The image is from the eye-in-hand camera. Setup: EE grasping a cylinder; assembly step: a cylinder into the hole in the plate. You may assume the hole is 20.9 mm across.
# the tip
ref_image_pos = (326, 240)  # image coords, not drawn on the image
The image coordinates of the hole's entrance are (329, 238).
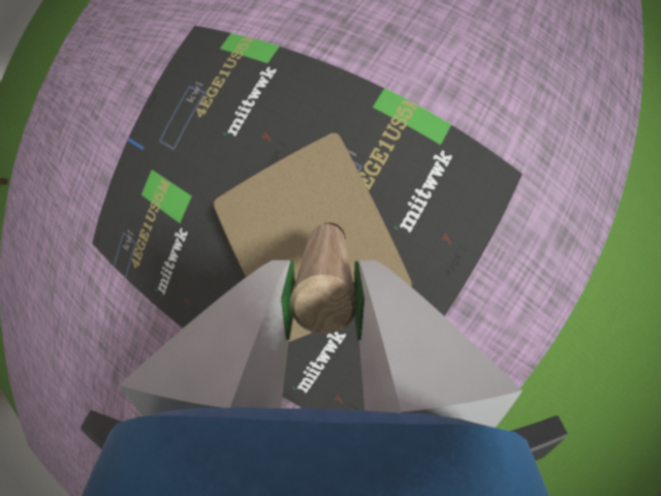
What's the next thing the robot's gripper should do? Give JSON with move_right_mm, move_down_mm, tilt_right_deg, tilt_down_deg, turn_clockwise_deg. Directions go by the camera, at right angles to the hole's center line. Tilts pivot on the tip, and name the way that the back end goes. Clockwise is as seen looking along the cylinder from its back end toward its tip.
{"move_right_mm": -2.3, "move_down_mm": -0.1, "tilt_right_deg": -8, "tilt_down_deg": -11, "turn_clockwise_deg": 0}
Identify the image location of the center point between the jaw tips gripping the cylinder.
(324, 280)
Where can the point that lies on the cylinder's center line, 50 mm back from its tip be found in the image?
(325, 271)
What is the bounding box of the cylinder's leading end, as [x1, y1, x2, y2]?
[311, 226, 341, 255]
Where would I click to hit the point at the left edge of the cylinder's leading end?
(311, 241)
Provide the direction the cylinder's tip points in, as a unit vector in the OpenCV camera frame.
[0.00, -0.27, 0.96]
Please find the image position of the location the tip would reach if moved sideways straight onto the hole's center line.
(322, 240)
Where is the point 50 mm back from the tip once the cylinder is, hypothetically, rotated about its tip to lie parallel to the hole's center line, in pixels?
(308, 248)
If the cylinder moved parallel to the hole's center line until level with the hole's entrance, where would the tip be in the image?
(333, 238)
